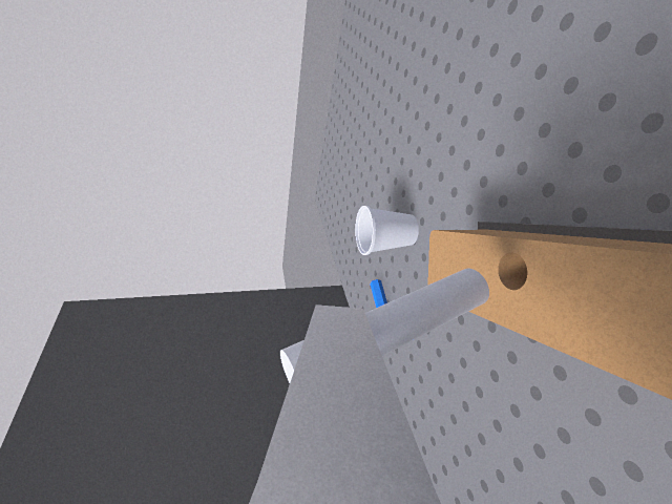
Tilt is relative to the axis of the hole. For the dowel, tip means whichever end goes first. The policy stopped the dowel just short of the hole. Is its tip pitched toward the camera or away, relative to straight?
Its tip is pitched away from the camera.
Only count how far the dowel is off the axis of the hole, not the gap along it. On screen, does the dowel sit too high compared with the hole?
No
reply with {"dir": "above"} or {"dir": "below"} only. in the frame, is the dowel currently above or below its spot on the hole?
{"dir": "below"}
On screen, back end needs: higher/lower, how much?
Higher, 16°
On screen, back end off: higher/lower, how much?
Lower, 16°
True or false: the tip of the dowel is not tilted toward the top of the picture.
False
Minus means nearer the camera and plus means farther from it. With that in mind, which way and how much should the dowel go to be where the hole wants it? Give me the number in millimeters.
+5 mm
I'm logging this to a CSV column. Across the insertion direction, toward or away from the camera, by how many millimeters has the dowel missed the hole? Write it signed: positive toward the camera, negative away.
5
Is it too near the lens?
Yes
